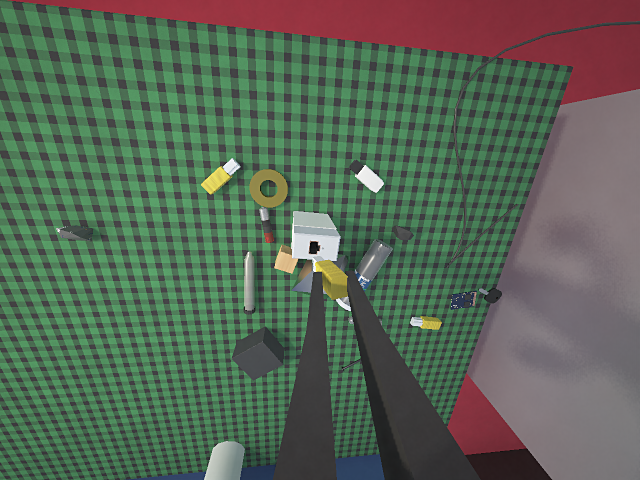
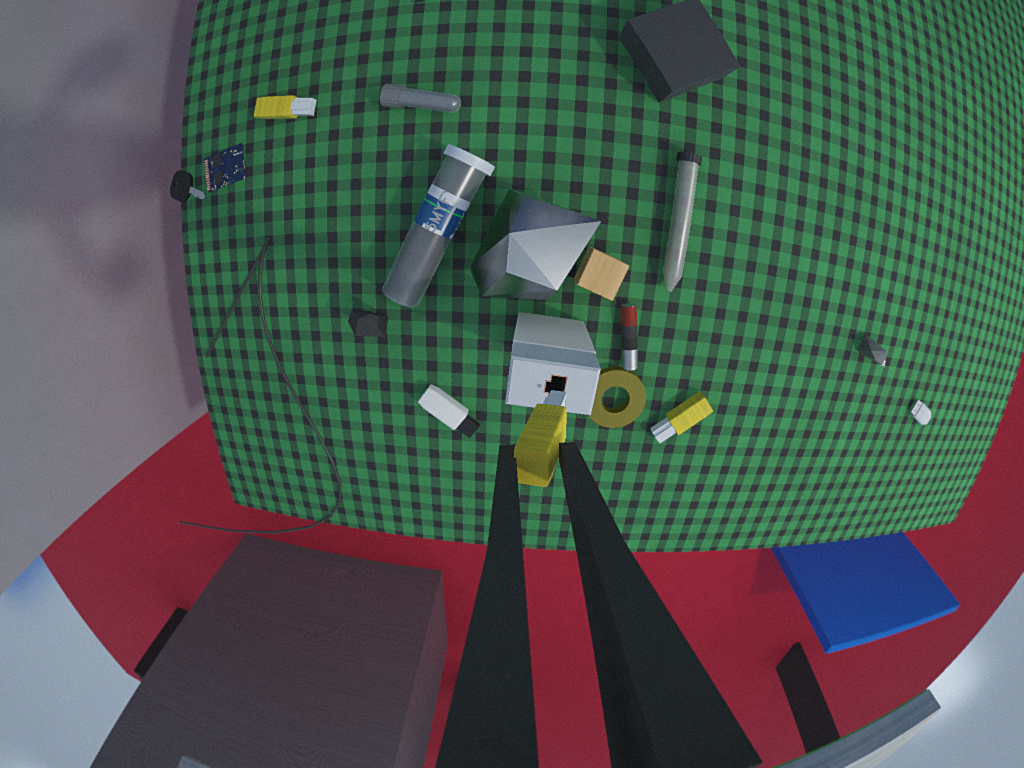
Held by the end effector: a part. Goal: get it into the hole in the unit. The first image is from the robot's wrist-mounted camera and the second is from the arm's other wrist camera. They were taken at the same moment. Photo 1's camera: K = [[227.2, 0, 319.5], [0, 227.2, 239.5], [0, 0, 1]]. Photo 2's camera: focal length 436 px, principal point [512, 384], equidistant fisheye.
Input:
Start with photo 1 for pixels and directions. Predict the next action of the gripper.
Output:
Tilt the part's rear end 14° to the left, pivoting on its leading end. Roll it 8° clockwise, as seen from its rear end. Move the part 4 mm nearer to the camera. Then guide it straight in.
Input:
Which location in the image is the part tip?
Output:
[316, 262]
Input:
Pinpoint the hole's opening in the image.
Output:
[313, 247]
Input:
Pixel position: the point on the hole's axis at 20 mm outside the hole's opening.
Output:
[315, 256]
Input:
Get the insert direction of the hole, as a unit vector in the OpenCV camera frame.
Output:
[-0.11, -0.33, 0.94]
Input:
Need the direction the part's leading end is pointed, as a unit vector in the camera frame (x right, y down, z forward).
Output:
[-0.33, -0.25, 0.91]
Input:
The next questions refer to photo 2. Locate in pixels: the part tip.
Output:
[558, 403]
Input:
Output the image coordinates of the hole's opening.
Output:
[557, 388]
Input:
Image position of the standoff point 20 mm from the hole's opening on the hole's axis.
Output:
[559, 406]
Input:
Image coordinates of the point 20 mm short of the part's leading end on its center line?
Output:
[548, 427]
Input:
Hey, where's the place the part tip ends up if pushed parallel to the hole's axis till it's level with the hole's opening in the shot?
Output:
[556, 381]
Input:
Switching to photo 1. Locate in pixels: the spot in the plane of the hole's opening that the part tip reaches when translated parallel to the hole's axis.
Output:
[314, 251]
